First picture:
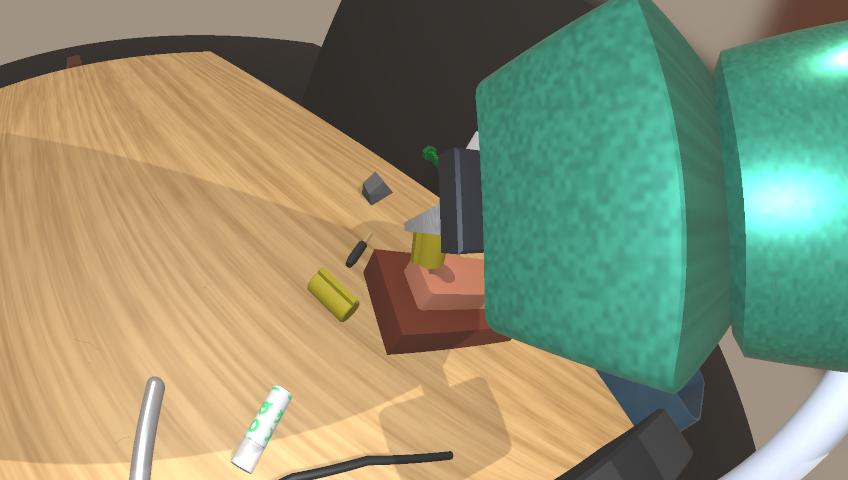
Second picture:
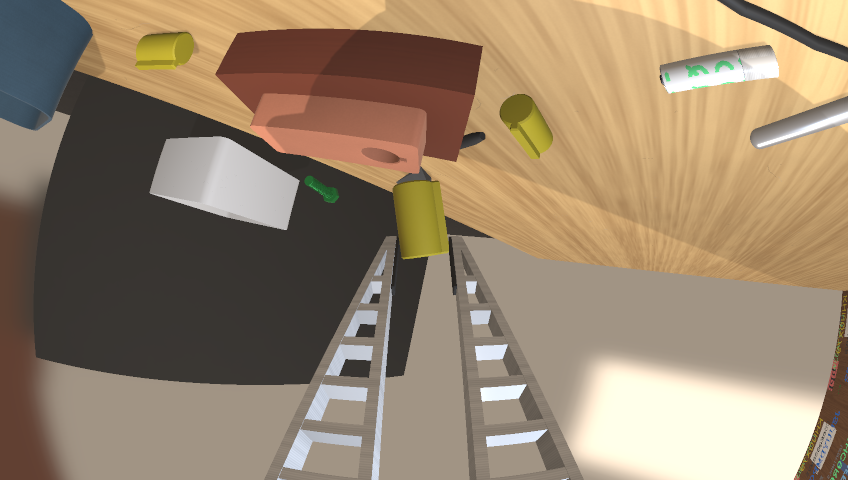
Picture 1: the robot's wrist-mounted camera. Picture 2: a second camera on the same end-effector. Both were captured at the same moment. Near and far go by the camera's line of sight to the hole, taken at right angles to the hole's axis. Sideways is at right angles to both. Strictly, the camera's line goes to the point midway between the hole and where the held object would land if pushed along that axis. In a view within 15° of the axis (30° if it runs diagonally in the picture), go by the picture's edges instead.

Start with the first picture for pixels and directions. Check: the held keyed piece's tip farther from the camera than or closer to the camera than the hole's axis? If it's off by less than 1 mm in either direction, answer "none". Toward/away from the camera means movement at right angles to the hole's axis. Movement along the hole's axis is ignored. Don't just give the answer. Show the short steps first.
The first picture: tip at (429, 259), hole at (443, 272)
The second picture: tip at (412, 184), hole at (380, 156)
Let g be the gap along the axis, d the offset away from the first picture's camera, and s the offset to the right in the first picture
s ≈ -11.1 mm
In the first picture it looks 1.0 mm out along the axis: 0.81 g + 0.58 d + 0.02 s = 1.0
In the second picture it looks 15.6 mm across the axis (right is positive): -0.53 d - 0.85 s = 15.6
Solving: g = 9.8 mm, d = -11.6 mm
Final answer: Closer
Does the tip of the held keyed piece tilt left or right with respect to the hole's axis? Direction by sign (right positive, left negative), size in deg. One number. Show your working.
Tip at (429, 259)
10 mm back along its center line: (431, 246)
If it were straight, that would be at (437, 247)
The difference has a component of 5.2 px left
At about 1.79 px/mm, that's 5.2 / 1.79 = 2.9 mm
Its rear end leans asin(2.9 / 10) = 17° that way, so its tip points right
Final answer: 17
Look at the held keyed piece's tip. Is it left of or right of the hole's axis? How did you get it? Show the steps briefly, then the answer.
Tip at (429, 259), hole at (443, 272)
Gap along the axis ≈ 9.9 mm
Pushed straight in, it lands at (422, 271)
Its miss has a component of 18.2 px left
Scale that way ≈ 1.64 px/mm
Offset = 18.2 / 1.64 = 11.1 mm
Final answer: Left
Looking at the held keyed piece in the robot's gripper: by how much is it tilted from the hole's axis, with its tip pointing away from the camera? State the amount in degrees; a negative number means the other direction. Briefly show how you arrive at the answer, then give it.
Tip at (429, 259)
10 mm back along its center line: (431, 246)
If it were straight, that would be at (437, 247)
The difference has a component of 1.8 px closer to the camera
At about 0.97 px/mm, that's 1.8 / 0.97 = 1.9 mm
Its rear end leans asin(1.9 / 10) = 11° that way, so its tip points farther from the camera
Final answer: 11
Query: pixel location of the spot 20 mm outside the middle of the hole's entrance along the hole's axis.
(459, 249)
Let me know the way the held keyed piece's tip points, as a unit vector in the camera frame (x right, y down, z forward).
[-0.11, 0.76, 0.64]
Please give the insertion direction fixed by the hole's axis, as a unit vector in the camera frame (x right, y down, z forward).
[-0.44, 0.72, 0.54]
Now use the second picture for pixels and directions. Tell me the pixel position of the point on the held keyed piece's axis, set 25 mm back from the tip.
(420, 244)
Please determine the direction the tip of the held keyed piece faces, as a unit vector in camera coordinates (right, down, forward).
[-0.14, -0.99, 0.03]
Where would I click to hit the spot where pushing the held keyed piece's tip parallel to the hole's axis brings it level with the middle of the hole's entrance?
(417, 162)
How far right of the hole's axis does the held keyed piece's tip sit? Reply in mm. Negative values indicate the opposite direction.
15.9
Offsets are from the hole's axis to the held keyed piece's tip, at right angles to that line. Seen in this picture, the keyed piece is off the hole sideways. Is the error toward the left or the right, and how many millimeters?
Toward the right, 15.9 mm
